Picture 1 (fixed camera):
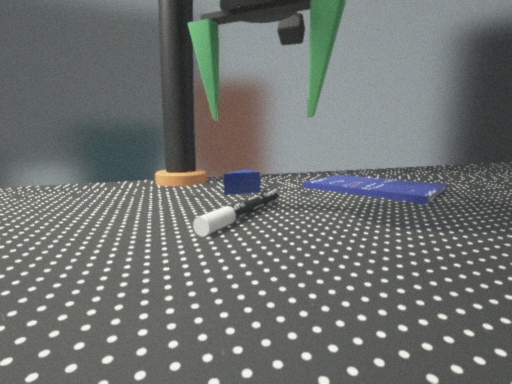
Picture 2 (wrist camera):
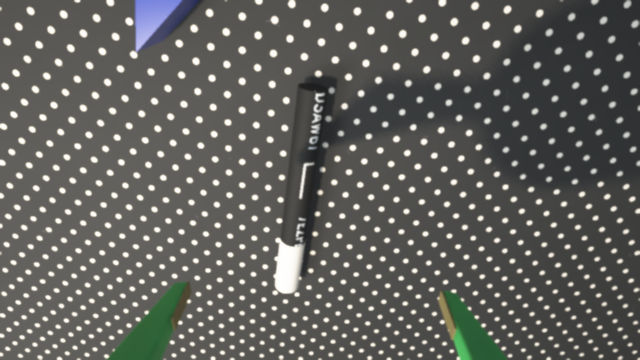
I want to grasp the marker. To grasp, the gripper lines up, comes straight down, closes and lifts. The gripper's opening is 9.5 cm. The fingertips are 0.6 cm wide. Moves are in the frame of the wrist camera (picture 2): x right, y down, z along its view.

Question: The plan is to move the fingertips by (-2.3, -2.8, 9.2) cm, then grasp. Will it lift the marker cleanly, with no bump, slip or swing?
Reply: Yes.
